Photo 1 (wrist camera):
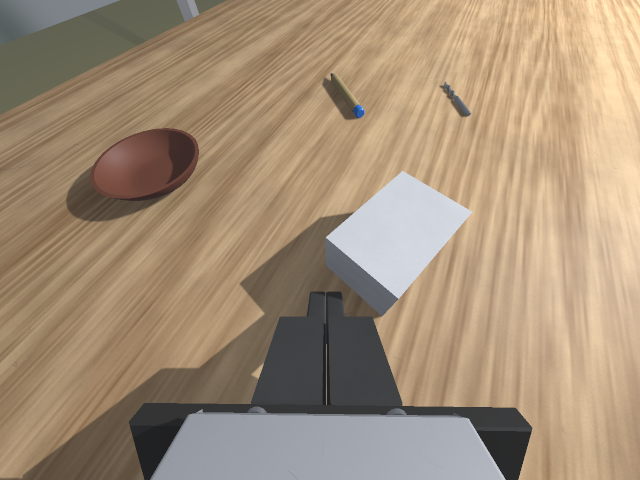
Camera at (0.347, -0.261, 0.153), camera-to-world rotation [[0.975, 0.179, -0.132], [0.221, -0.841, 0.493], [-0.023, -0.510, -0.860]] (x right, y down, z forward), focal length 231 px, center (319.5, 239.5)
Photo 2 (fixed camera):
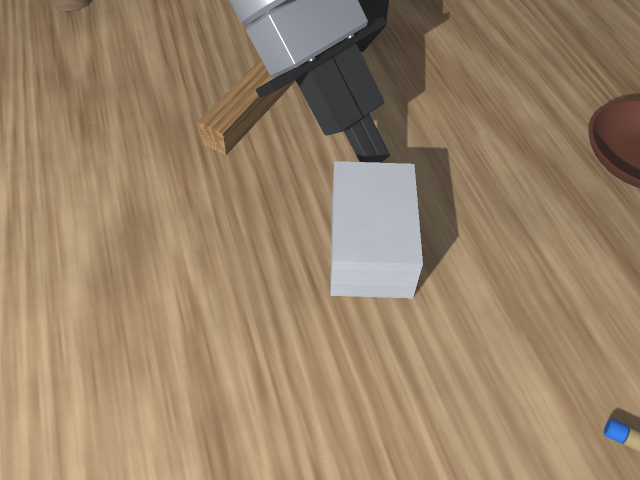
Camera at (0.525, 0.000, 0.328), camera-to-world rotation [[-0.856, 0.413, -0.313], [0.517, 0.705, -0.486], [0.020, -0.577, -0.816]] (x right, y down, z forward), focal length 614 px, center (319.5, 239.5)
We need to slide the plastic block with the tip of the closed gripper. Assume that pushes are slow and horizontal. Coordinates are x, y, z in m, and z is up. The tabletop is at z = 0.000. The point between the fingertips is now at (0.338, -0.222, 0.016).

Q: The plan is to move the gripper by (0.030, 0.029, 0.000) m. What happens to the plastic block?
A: It slides, and turns counterclockwise by about 15° (seen from above).
